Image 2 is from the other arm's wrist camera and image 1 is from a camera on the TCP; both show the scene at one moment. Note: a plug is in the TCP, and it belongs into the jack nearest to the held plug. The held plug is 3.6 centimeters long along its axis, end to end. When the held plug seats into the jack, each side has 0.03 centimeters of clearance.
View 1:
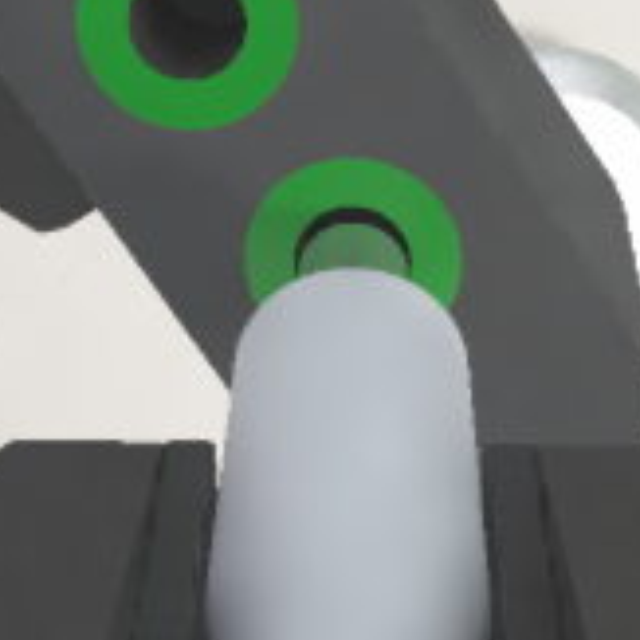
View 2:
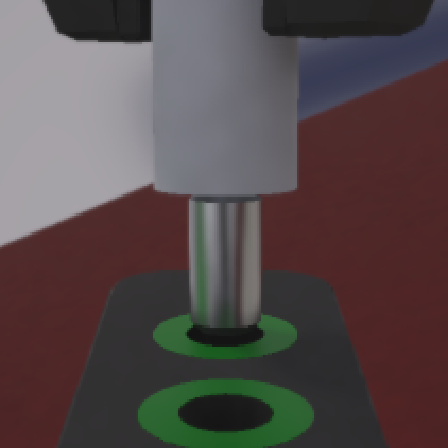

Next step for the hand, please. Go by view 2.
Tilt the plug's tail end 6° toward the camera, pivoting on its leading end. Then slide it straight in.

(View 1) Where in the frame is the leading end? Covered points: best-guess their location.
(352, 265)

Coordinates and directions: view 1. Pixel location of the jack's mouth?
(352, 261)

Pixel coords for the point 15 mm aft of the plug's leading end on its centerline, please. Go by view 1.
(350, 419)

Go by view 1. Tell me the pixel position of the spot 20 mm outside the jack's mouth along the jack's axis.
(322, 442)

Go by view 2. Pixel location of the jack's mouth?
(225, 333)

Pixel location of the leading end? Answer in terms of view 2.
(225, 329)

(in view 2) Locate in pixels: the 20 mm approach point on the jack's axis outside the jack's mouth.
(225, 71)

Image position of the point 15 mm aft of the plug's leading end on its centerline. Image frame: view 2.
(225, 134)

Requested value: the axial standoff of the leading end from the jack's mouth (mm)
0.3 mm

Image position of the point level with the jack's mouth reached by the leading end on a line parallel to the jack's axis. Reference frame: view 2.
(225, 333)

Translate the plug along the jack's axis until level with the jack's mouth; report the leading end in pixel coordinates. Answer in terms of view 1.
(353, 263)

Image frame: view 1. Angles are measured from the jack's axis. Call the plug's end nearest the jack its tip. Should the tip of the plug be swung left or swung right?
It should be swung right.
